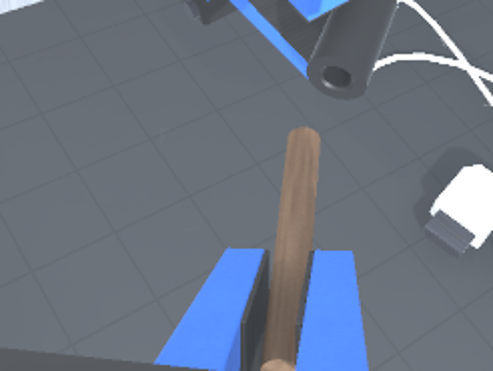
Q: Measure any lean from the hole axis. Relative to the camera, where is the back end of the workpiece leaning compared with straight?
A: Toward the camera
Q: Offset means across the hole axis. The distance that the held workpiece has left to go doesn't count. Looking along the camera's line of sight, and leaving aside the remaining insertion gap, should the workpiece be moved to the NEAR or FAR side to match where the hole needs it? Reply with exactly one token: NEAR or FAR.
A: FAR
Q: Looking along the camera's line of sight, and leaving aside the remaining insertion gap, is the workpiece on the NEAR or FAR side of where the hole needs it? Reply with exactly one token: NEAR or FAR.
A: NEAR
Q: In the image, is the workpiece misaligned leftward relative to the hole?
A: Yes
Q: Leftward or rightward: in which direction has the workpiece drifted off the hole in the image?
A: Leftward
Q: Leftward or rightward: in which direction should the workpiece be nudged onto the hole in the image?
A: Rightward
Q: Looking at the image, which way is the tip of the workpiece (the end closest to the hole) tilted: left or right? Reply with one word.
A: left
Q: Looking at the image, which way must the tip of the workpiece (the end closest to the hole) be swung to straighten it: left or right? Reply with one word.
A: right
